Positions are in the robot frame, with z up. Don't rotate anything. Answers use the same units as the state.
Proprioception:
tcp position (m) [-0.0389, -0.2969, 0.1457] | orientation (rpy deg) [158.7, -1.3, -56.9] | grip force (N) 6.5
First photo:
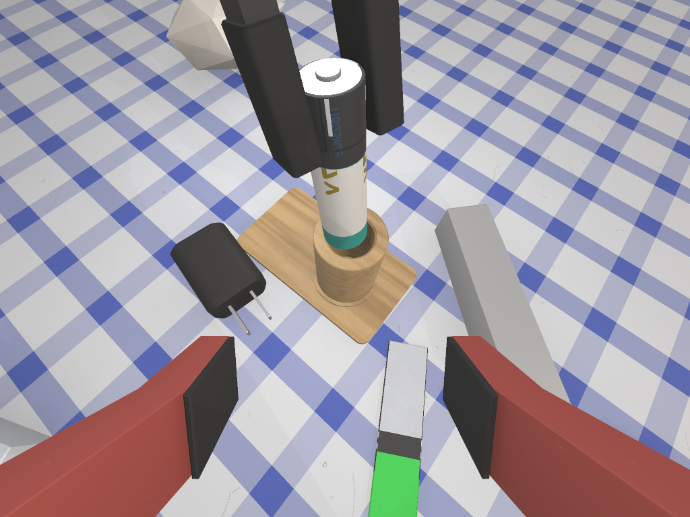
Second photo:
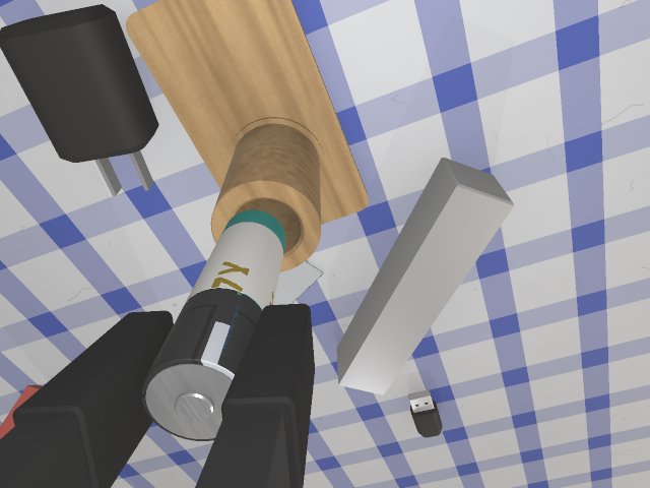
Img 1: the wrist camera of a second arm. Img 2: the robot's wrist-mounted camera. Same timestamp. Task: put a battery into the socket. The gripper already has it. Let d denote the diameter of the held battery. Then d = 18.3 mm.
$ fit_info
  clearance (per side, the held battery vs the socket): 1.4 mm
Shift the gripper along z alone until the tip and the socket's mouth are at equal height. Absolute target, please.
[-0.0389, -0.2969, 0.1409]
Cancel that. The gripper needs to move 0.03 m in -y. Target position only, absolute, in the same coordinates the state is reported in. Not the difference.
[-0.0389, -0.3269, 0.1457]
